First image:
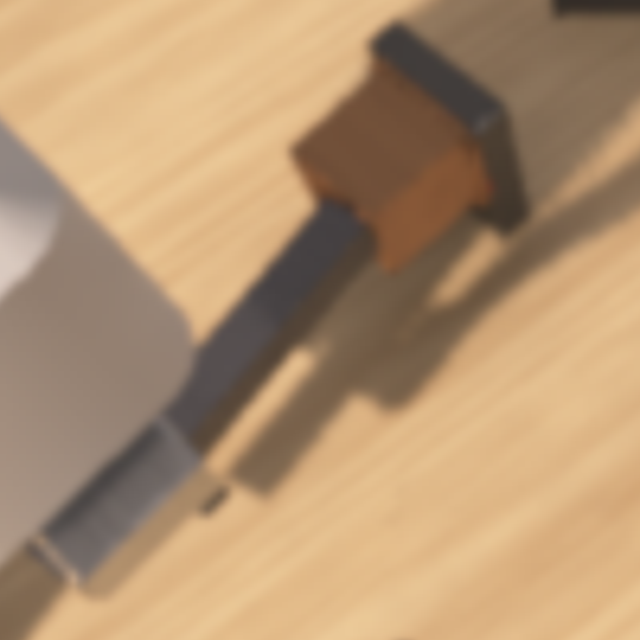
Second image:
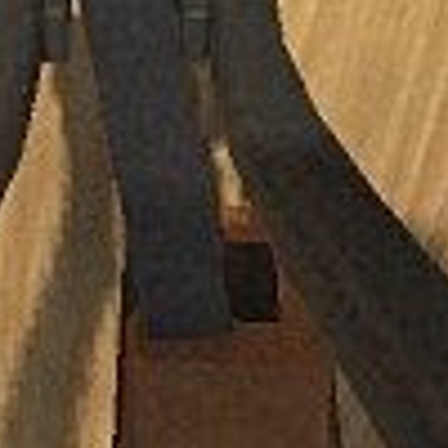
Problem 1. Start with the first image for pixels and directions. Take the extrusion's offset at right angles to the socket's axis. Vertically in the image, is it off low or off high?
Low
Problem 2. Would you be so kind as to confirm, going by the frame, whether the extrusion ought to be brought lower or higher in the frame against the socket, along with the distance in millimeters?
Higher, 2.6 mm
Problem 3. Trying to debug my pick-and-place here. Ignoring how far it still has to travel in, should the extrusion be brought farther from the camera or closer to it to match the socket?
Farther
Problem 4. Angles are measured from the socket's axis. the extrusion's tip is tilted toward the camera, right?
no
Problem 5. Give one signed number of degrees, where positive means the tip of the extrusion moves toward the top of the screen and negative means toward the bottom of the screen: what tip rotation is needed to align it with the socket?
-7.5
